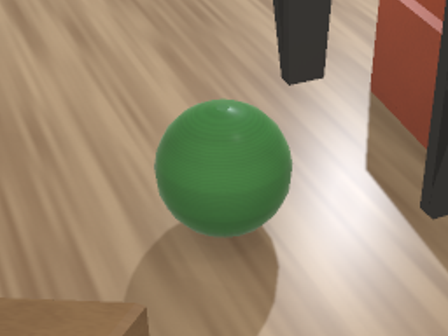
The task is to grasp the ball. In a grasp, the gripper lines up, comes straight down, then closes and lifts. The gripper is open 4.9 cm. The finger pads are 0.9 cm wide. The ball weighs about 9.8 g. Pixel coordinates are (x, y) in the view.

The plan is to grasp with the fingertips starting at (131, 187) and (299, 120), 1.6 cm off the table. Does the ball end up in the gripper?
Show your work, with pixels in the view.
Way in: clear.
The fingers overlap it by 1.6 cm from their tips.
Width at the pads: 3.1 cm
Once gripped, the pads press on it about 10° from head-on.
Weight: about 9.8 g
Center of mass: (223, 168), 0.6 cm horizontally from the middle of where it's gripped
The pads can hold that.
Answer: Yes
